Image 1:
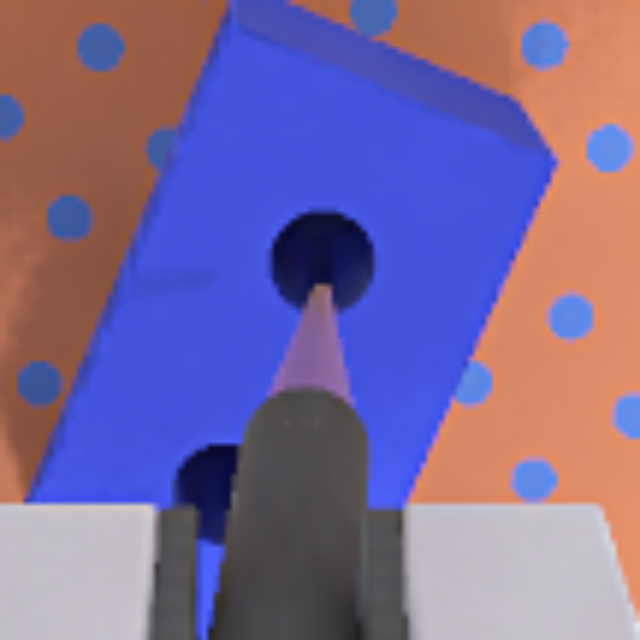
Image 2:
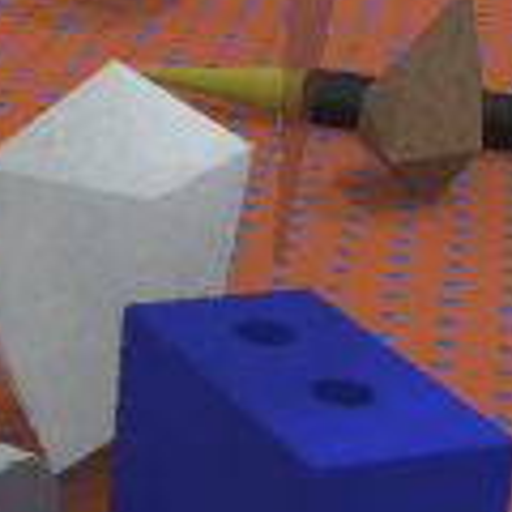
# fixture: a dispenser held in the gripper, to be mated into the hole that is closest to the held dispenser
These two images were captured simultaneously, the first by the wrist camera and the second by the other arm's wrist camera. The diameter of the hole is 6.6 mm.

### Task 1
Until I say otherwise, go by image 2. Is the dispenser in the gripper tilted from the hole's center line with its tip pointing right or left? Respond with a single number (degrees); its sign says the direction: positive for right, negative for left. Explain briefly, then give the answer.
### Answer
Tip at (277, 260)
20 mm back along its center line: (301, 66)
If it were straight, that would be at (297, 62)
The difference has a component of 4.2 px right
At about 10.55 px/mm, that's 4.2 / 10.55 = 0.4 mm
Its tail end leans asin(0.4 / 20) = 1° that way, so its tip points left
=> -1
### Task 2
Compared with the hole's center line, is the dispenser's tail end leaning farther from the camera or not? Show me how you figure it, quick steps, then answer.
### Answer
Tip at (277, 260)
20 mm back along its center line: (301, 66)
If it were straight, that would be at (297, 62)
The difference has a component of 3.1 px closer to the camera
At about 2.66 px/mm, that's 3.1 / 2.66 = 1.2 mm
Its tail end leans asin(1.2 / 20) = 3° that way, so its tip points farther from the camera
=> No
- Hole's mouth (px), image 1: (322, 263)
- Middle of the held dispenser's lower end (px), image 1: (321, 292)
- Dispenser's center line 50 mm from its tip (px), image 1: (296, 530)
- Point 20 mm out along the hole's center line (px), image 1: (327, 318)
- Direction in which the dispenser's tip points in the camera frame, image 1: [0.06, -0.33, 0.94]
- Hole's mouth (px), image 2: (267, 332)
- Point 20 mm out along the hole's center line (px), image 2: (286, 140)
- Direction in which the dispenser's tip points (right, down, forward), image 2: [-0.08, 0.87, 0.49]
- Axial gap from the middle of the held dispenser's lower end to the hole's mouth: 7.9 mm
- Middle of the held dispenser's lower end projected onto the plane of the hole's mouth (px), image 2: (270, 334)
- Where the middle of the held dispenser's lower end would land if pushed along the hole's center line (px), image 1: (319, 271)
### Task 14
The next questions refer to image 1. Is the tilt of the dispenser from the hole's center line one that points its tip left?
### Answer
No
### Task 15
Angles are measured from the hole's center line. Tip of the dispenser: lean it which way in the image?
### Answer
Left
